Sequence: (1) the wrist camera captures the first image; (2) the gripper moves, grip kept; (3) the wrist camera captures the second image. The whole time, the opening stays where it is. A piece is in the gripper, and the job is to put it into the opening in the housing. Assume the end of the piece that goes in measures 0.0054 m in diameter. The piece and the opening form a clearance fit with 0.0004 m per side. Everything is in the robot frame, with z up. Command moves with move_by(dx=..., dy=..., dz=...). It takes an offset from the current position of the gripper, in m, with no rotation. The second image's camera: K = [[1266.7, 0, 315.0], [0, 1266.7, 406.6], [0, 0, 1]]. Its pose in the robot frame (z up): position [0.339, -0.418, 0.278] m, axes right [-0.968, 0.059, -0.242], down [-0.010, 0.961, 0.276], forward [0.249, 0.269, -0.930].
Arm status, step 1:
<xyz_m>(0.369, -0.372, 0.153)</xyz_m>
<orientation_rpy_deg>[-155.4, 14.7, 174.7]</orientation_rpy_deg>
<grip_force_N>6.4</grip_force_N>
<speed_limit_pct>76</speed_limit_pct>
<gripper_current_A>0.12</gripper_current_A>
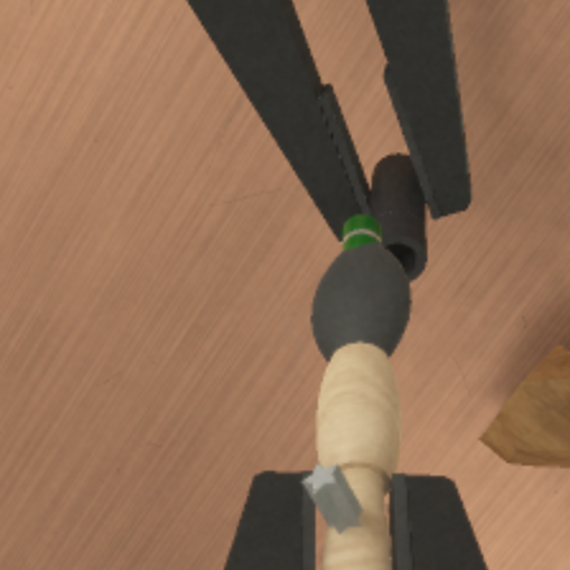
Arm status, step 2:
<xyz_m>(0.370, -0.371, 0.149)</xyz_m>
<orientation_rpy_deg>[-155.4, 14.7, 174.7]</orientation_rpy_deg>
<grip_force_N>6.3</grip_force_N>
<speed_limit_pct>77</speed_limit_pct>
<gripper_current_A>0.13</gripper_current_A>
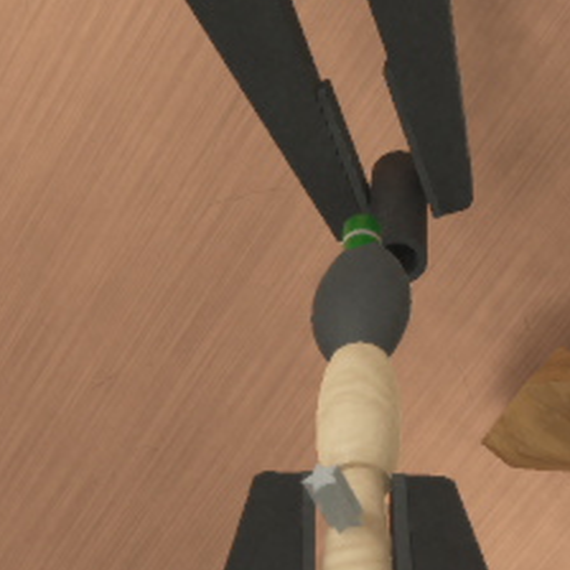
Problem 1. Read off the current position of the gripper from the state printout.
(0.370, -0.371, 0.149)
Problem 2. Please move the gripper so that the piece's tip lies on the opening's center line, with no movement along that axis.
move_by(dx=-0.004, dy=0.008, dz=-0.004)
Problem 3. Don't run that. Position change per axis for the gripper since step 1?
(0.001, 0.001, -0.004)
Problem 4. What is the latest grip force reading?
6.3 N
